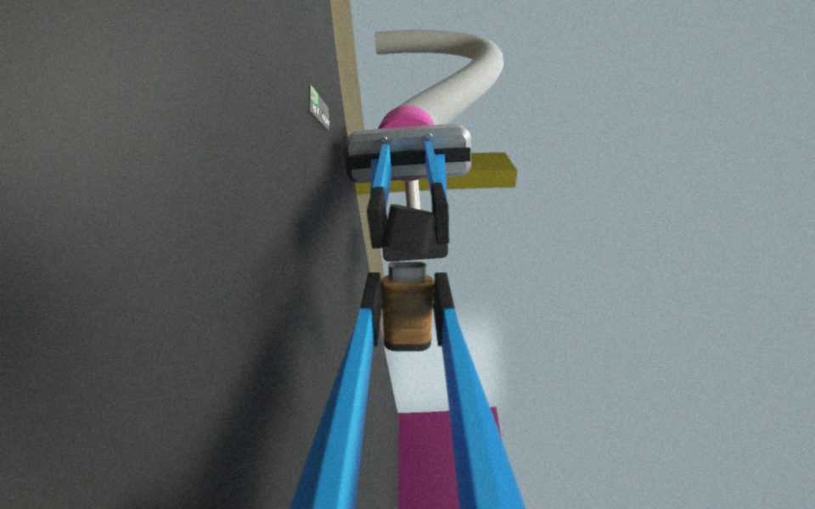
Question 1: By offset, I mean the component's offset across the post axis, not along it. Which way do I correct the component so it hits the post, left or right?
right

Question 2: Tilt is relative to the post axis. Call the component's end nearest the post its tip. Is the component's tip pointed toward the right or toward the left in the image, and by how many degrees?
Toward the left, 12°

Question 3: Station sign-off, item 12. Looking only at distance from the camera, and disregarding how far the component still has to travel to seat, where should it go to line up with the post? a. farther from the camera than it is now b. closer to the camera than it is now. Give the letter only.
b

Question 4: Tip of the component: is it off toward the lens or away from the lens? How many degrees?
Toward the lens, 10°

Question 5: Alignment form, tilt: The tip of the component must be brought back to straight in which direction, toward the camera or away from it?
The tip must be brought back 10° away from the camera.

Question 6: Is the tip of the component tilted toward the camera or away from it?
toward
